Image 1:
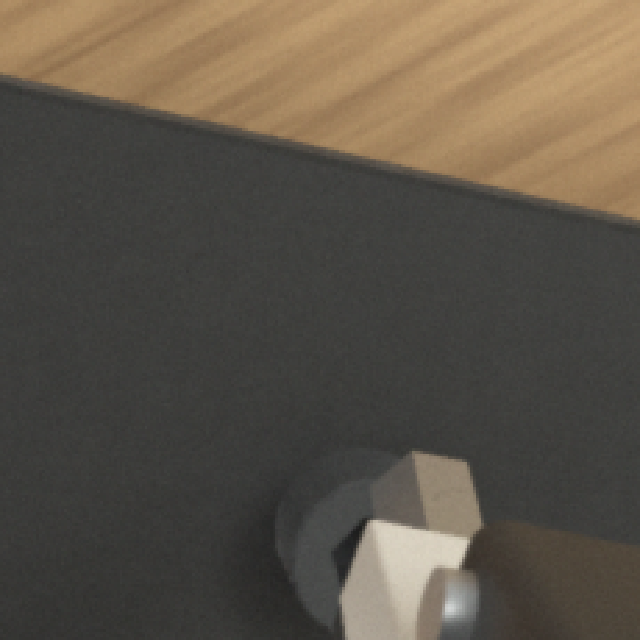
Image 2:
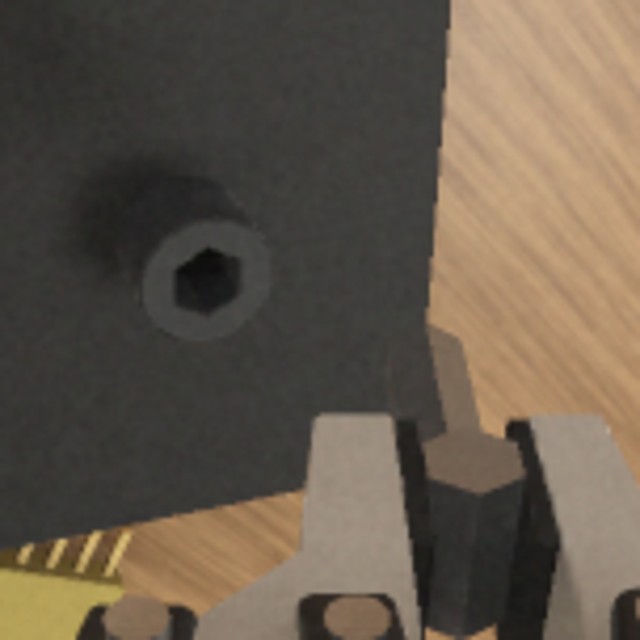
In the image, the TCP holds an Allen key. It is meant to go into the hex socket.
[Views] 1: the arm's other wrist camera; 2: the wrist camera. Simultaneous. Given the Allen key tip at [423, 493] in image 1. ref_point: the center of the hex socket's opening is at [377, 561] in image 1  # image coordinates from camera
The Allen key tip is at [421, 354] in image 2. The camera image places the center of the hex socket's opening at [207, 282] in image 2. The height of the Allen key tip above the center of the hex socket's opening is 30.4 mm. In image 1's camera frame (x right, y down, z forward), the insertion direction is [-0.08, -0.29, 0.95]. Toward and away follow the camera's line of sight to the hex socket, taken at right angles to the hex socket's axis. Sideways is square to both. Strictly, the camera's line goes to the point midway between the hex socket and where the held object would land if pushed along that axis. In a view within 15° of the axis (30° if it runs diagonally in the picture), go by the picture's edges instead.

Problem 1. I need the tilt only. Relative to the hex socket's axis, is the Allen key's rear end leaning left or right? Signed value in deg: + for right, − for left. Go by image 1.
-4.6
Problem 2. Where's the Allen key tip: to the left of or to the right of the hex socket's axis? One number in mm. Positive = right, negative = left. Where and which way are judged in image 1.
-2.5
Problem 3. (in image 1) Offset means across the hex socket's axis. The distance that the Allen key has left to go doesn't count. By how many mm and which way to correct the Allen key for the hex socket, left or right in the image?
2.5 mm right
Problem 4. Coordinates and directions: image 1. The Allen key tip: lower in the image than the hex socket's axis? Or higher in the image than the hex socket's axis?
Higher
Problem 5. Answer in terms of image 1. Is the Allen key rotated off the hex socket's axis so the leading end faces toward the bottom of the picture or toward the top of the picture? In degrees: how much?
Up, 17.4 degrees
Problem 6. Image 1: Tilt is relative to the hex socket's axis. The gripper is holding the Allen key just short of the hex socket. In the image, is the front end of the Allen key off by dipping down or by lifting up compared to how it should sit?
up
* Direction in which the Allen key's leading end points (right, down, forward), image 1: [0.00, -0.56, 0.83]
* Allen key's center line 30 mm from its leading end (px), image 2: [455, 541]
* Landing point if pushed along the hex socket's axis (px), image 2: [321, 223]
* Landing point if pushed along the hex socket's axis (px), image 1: [357, 409]
